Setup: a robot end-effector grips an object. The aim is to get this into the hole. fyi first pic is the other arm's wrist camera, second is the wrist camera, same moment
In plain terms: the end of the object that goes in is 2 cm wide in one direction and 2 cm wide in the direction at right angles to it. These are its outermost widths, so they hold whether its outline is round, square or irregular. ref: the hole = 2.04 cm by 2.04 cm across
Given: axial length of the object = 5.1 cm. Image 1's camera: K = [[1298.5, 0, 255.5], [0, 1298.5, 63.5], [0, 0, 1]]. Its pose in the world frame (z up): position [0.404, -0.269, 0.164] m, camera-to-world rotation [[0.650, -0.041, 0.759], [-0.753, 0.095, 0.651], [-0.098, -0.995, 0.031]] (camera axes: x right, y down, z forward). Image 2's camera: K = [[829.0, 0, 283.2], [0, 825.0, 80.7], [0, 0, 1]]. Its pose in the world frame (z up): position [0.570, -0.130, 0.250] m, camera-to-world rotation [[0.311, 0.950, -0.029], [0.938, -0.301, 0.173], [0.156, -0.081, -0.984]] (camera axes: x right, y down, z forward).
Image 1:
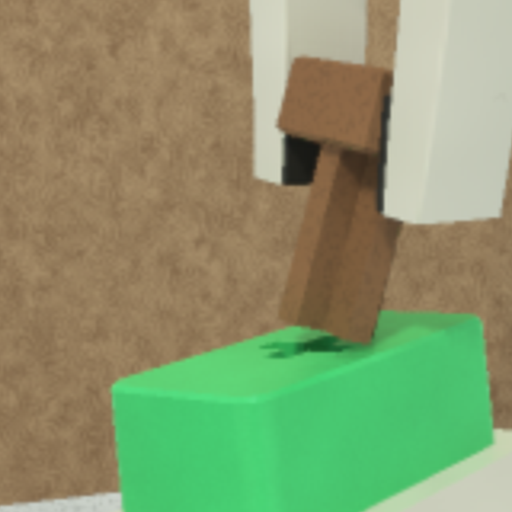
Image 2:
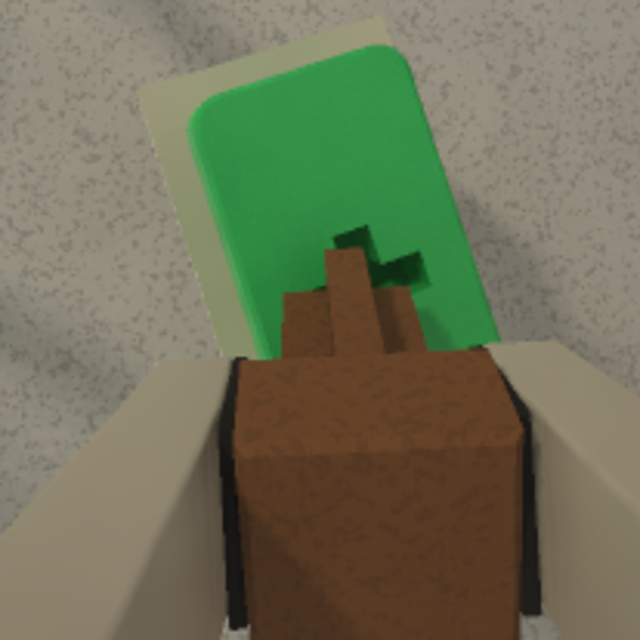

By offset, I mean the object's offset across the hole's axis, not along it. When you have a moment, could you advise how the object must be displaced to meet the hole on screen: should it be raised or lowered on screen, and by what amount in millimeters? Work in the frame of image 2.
Raised, 1.9 mm
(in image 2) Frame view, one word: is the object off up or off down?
down
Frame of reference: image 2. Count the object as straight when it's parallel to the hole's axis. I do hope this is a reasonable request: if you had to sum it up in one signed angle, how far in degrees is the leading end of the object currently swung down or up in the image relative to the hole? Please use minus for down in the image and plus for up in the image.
+18°
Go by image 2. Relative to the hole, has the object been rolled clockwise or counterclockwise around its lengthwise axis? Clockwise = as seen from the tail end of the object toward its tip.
clockwise
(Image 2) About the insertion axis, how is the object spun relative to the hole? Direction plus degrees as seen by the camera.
CW 14°
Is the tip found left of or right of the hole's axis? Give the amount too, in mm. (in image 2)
left, 4.8 mm
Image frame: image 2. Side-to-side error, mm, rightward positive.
-4.8 mm
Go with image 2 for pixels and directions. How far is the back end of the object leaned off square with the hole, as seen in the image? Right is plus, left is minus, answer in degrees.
-9°
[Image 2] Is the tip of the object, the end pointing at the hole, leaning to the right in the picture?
Yes
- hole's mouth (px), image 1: [306, 346]
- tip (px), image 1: [325, 328]
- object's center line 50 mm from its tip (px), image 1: [389, 82]
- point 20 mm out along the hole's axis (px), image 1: [296, 246]
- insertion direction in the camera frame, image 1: [0.10, 0.99, -0.03]
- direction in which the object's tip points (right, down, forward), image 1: [-0.25, 0.96, -0.06]
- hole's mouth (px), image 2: [369, 289]
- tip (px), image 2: [346, 306]
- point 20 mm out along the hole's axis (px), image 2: [406, 313]
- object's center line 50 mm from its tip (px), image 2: [382, 556]
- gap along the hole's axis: 3.7 mm
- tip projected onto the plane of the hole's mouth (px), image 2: [340, 302]
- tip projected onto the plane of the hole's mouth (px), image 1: [327, 347]
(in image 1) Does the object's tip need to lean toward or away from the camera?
It needs to lean away from the camera.
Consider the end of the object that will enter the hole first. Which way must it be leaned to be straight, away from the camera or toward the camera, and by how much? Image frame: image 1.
Away from the camera, 3°
